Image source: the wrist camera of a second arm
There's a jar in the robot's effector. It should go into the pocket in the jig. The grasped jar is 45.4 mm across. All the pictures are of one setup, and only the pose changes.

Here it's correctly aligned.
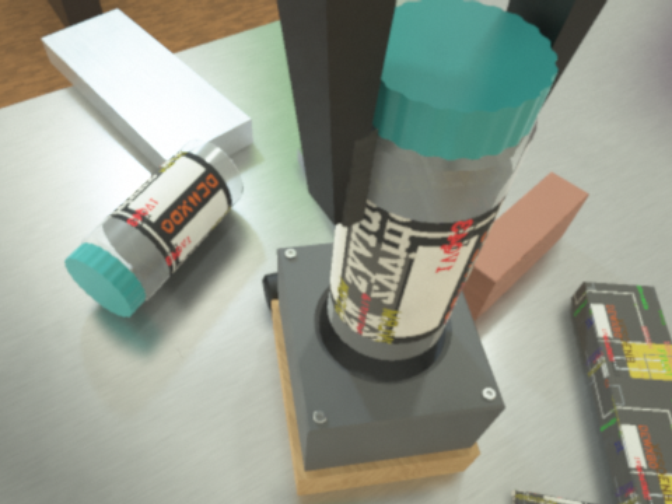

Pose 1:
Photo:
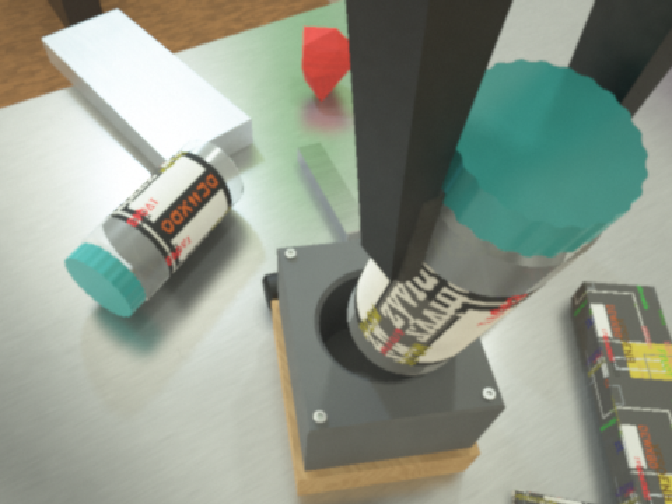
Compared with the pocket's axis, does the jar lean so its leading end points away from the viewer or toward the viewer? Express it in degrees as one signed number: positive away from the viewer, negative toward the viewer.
+9
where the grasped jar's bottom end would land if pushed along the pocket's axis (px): x=401, y=326
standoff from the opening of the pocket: 4.6 mm

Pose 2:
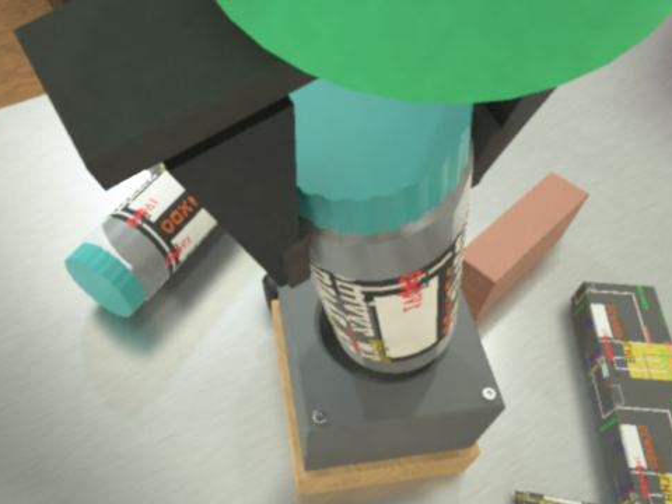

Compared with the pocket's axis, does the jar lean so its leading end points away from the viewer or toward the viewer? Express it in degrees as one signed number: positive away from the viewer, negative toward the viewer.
+12
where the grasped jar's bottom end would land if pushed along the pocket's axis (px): x=390, y=331
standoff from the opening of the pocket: 9.6 mm

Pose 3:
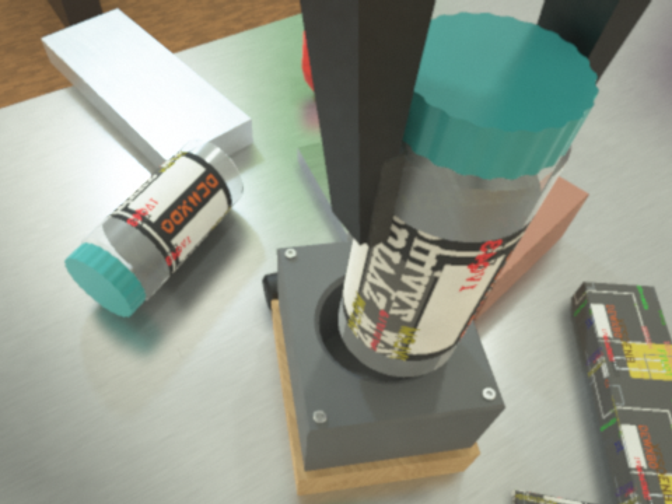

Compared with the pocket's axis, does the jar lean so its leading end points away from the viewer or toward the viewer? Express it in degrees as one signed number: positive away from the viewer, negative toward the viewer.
-1
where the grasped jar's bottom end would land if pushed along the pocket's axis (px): x=393, y=336
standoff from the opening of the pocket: 8.0 mm

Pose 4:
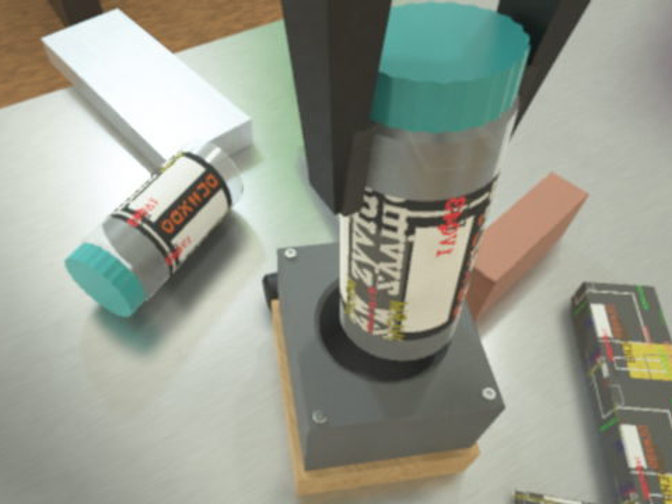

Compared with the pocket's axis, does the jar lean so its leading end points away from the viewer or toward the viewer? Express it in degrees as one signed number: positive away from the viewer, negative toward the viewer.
-5
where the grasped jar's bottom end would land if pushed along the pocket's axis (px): x=395, y=321
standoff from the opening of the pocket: 3.9 mm

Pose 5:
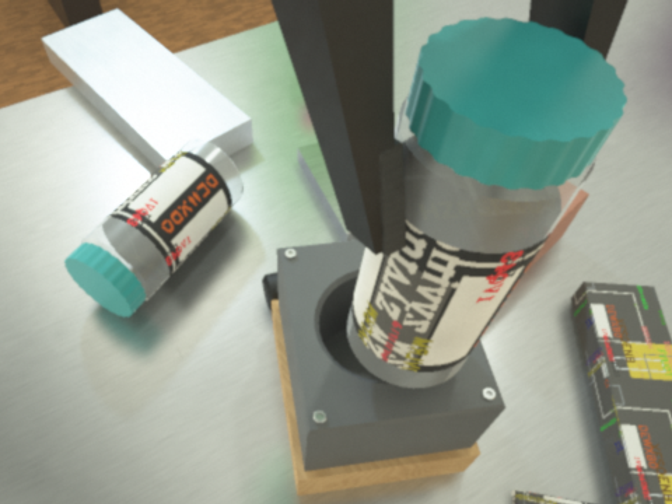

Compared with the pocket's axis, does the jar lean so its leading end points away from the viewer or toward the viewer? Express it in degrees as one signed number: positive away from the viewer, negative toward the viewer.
-2
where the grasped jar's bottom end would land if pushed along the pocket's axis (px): x=402, y=348
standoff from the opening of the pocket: 9.5 mm

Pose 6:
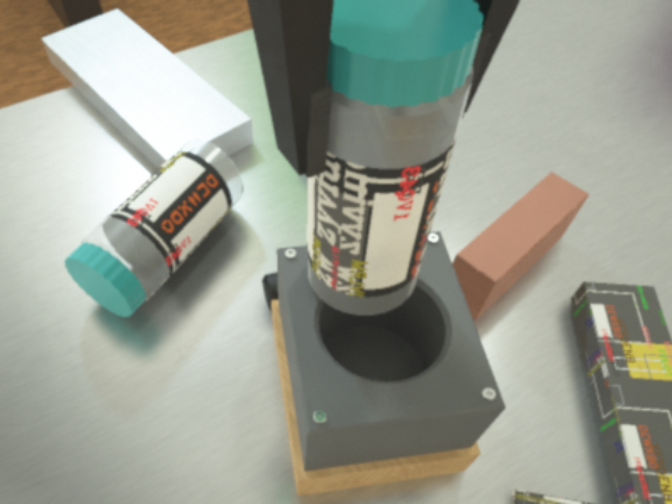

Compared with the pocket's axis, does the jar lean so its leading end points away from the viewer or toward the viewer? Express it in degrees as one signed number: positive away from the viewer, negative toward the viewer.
-1
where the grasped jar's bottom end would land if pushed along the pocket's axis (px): x=361, y=276
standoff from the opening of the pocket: 1.7 mm
